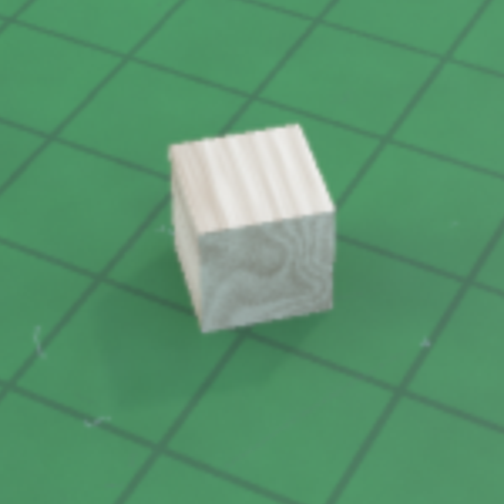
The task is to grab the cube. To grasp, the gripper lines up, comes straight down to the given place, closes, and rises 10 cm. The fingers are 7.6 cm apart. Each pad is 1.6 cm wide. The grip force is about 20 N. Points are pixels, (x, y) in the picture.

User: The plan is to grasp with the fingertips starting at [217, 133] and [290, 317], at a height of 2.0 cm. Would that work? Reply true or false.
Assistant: true
